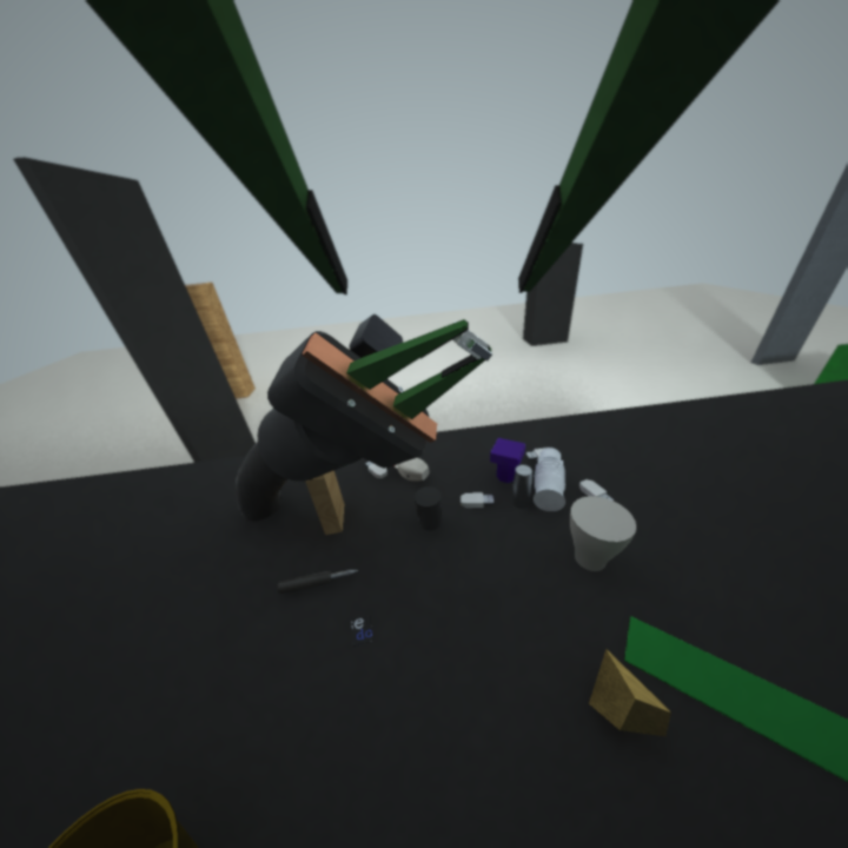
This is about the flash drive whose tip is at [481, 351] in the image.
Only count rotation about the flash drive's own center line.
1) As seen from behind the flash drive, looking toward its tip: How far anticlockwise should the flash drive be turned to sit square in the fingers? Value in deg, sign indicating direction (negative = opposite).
9.3
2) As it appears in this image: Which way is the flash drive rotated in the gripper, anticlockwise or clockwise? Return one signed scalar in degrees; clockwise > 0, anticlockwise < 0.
-9.3
